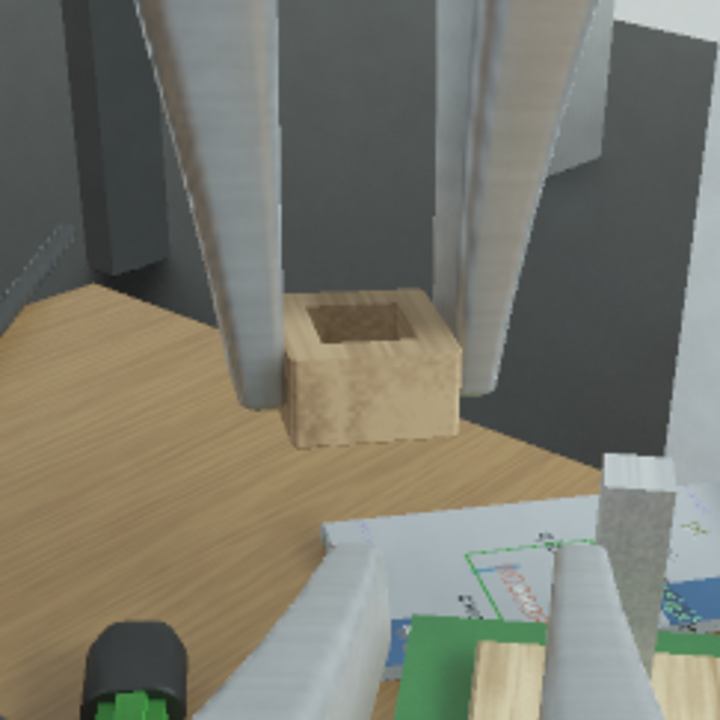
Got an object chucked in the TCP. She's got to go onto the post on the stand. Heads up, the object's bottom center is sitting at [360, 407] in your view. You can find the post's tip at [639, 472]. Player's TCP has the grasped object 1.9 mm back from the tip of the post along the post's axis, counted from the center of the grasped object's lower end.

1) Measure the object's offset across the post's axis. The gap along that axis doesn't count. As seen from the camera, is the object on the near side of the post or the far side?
far
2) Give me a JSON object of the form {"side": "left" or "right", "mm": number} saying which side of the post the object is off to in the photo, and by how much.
{"side": "left", "mm": 33.1}
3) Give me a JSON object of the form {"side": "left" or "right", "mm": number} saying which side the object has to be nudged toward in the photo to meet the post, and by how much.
{"side": "right", "mm": 33.1}
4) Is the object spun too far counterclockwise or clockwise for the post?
Counterclockwise
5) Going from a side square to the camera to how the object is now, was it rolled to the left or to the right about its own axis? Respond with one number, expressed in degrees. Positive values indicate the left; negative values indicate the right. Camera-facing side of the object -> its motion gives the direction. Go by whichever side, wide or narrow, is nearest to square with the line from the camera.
-12
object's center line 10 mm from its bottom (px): [360, 329]
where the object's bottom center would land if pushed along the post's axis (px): [360, 422]
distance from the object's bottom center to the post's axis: 34.0 mm
